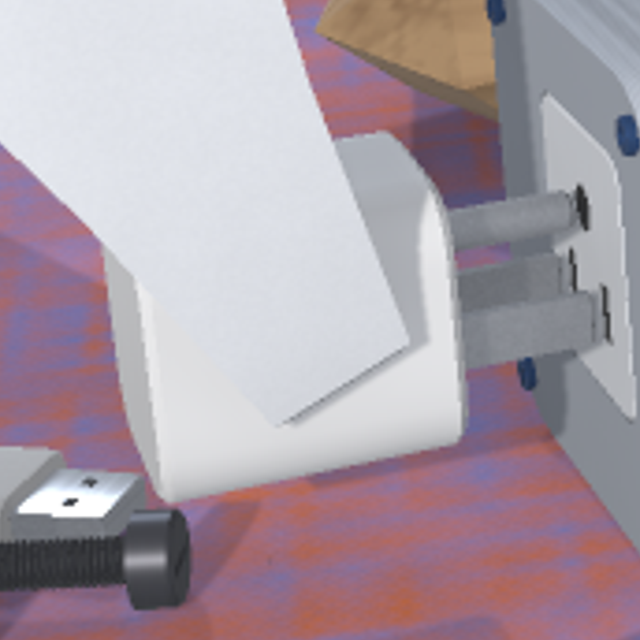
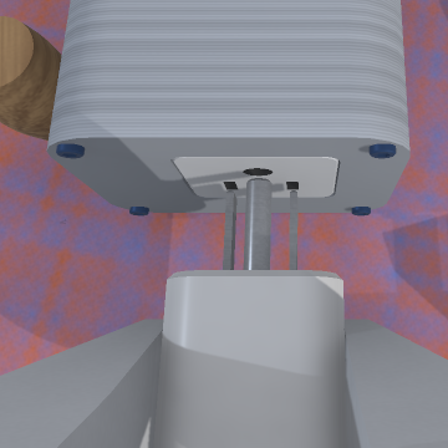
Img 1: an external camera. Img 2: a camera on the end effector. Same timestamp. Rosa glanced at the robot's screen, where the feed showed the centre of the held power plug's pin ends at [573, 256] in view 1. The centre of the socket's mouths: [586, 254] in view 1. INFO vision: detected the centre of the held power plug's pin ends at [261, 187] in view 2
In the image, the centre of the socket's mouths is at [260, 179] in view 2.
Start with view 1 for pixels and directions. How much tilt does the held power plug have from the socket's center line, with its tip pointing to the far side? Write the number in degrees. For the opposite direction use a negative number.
0.1
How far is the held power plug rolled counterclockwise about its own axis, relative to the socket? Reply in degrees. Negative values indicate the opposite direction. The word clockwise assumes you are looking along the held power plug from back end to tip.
0.0
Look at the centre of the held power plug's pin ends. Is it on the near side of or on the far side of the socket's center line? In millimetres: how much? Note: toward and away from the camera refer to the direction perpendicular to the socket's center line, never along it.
Near side, 0.4 mm
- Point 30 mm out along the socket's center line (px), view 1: [335, 302]
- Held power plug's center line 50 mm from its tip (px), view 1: [144, 338]
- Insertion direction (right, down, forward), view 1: [0.93, -0.15, 0.33]
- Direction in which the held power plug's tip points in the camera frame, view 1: [0.93, -0.15, 0.33]
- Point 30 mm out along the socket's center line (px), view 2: [255, 342]
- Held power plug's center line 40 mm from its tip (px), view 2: [255, 414]
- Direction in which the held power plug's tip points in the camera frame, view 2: [0.00, -0.92, 0.39]
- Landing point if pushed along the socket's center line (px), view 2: [261, 179]
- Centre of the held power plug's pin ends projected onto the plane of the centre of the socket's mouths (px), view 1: [587, 253]
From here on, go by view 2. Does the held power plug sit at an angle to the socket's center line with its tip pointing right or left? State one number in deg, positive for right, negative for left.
0.0
